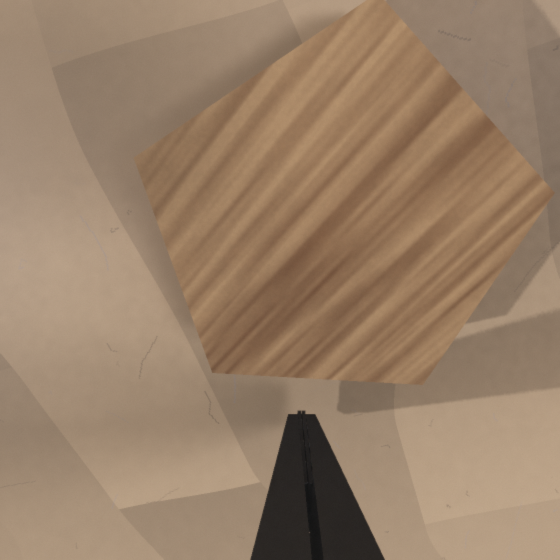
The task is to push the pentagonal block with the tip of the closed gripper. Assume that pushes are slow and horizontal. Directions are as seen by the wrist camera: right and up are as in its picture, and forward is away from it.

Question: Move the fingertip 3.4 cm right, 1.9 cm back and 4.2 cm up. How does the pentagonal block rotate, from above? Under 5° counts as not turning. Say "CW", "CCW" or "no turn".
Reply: CCW

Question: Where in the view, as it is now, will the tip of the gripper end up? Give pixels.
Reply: (440, 285)

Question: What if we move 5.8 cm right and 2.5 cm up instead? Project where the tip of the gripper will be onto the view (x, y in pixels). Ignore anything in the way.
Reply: (500, 344)

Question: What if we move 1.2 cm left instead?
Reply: (259, 431)
